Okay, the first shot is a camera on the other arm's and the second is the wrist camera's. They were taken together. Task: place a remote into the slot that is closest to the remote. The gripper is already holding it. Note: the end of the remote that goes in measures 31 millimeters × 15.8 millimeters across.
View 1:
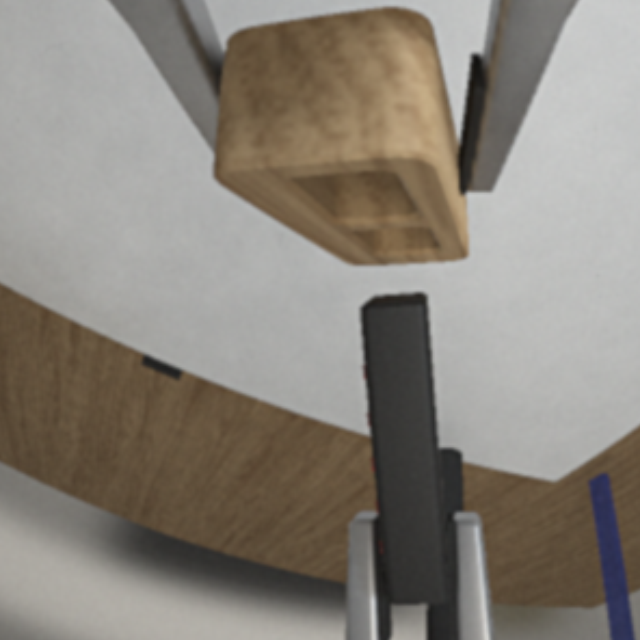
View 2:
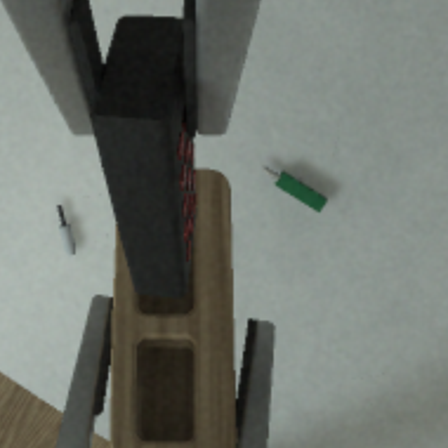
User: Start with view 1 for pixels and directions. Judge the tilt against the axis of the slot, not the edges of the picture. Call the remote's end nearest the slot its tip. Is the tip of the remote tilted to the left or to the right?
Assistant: The tip is tilted to the left.

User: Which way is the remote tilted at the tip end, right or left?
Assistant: Left

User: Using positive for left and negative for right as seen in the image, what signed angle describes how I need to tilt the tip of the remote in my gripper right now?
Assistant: -3°

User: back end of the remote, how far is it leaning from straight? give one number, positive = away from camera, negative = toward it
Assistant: +10°

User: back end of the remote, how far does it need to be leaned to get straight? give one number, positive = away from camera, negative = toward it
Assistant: -10°

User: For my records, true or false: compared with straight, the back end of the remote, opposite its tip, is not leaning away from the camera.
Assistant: False
